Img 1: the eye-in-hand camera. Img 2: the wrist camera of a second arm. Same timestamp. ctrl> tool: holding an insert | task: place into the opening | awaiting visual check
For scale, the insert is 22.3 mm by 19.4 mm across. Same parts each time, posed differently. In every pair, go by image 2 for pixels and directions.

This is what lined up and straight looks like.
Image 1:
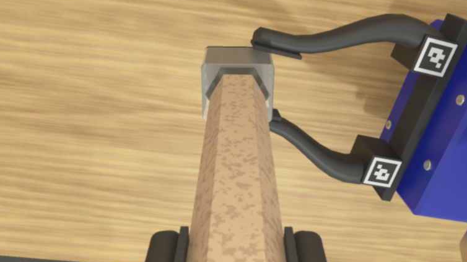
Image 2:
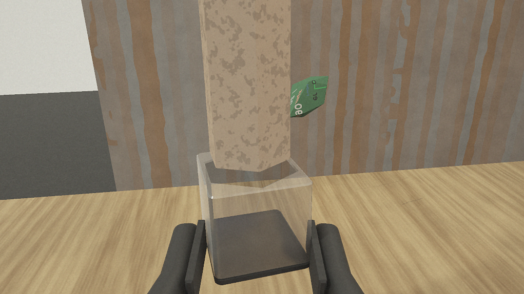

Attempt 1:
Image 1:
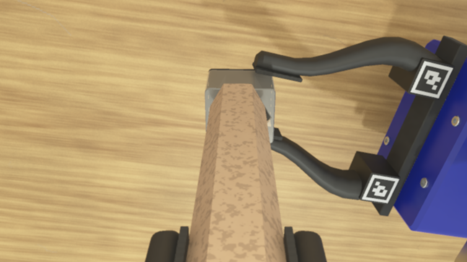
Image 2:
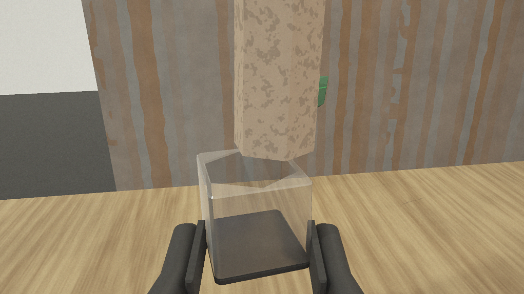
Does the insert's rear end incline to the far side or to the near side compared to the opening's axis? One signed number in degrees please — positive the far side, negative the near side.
1
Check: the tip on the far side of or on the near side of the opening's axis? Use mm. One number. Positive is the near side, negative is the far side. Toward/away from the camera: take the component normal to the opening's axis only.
-3
